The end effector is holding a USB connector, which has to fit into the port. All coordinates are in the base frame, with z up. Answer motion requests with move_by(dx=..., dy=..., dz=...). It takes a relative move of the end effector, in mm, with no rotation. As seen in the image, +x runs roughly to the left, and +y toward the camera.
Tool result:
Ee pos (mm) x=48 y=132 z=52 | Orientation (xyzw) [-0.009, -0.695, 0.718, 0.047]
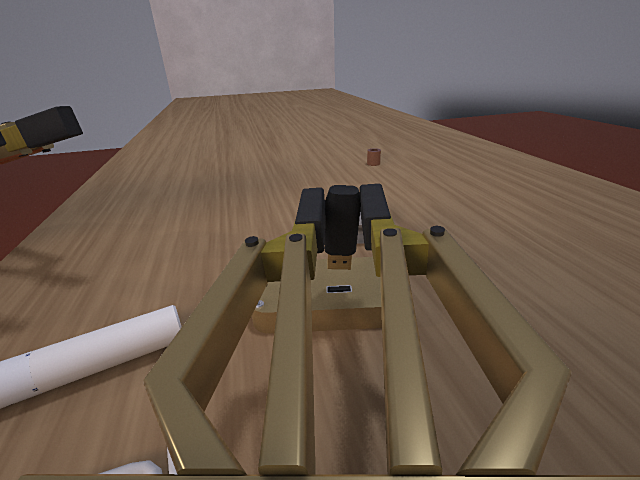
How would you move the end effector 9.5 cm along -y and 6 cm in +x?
move_by(dx=60, dy=-95, dz=0)
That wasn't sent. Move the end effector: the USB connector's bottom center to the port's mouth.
move_by(dx=0, dy=0, dz=-14)
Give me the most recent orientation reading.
[-0.009, -0.695, 0.718, 0.047]
